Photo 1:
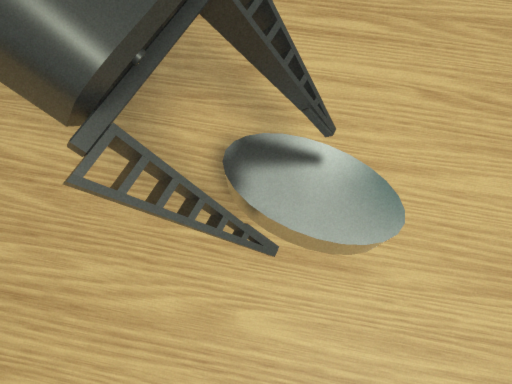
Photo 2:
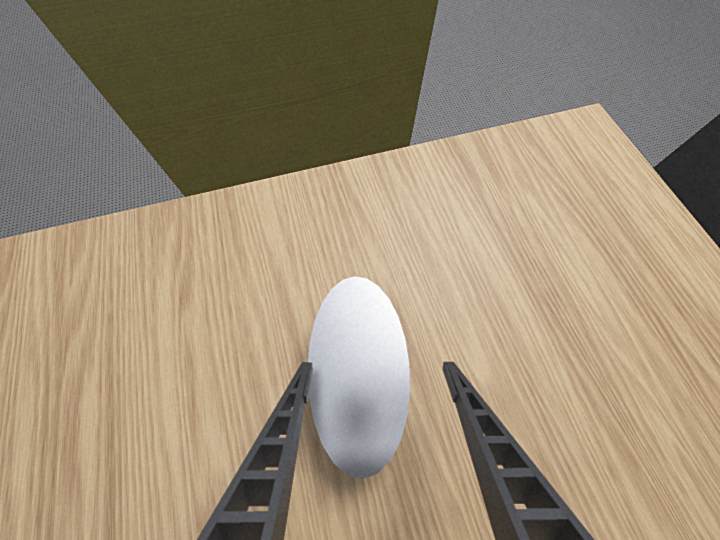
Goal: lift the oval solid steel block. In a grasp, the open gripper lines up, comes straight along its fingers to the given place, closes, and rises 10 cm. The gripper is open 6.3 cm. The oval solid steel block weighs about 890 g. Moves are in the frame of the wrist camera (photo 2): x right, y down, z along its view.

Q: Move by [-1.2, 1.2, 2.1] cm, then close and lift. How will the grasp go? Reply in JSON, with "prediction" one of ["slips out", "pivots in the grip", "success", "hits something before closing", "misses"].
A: {"prediction": "success"}

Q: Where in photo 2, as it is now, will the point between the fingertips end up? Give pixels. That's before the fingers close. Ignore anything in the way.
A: [353, 376]
